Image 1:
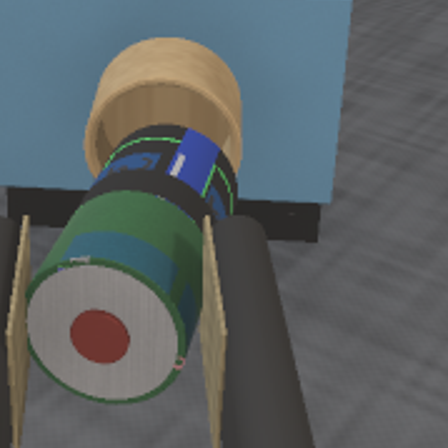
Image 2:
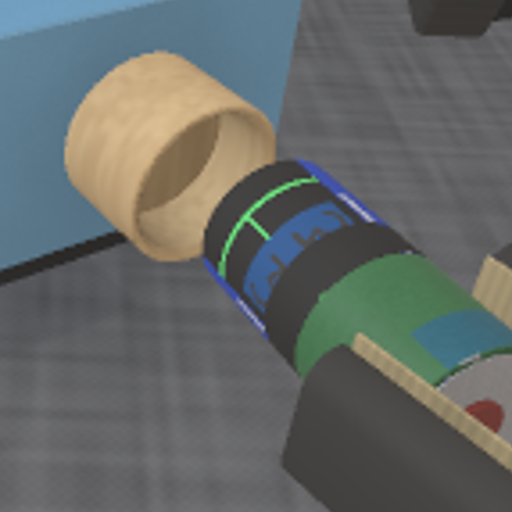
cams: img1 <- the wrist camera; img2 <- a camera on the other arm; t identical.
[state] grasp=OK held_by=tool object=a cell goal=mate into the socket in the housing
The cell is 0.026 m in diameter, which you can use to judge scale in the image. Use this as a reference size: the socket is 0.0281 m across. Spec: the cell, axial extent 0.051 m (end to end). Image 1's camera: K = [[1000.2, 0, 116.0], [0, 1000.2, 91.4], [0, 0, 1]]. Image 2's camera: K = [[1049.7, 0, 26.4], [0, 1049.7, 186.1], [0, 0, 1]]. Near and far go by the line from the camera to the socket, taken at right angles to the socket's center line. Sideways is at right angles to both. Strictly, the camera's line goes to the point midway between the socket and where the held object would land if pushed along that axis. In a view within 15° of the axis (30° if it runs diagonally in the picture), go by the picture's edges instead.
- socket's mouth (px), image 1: [162, 149]
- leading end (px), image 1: [171, 184]
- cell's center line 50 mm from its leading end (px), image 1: [100, 334]
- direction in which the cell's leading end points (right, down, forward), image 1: [0.26, -0.36, 0.90]
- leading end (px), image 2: [268, 224]
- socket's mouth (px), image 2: [206, 186]
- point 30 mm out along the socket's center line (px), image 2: [323, 282]
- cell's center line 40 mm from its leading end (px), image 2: [421, 376]
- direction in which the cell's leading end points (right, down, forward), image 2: [-0.36, -0.50, 0.79]
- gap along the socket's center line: 13.8 mm
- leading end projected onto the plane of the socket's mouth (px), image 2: [217, 184]
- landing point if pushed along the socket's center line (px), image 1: [175, 151]

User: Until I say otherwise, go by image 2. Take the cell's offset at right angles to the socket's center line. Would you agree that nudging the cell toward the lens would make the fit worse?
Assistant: No

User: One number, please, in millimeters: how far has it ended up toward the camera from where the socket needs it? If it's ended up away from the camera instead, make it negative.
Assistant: -2.0 mm

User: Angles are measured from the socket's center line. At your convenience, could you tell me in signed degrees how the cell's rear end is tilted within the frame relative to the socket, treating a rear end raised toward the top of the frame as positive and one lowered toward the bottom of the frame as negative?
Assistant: -4.5°

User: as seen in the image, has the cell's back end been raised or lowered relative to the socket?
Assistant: it's been lowered.

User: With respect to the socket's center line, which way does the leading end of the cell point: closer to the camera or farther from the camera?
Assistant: farther

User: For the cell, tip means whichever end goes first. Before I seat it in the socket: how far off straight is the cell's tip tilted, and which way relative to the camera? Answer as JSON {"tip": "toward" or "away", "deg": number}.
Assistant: {"tip": "away", "deg": 8.3}
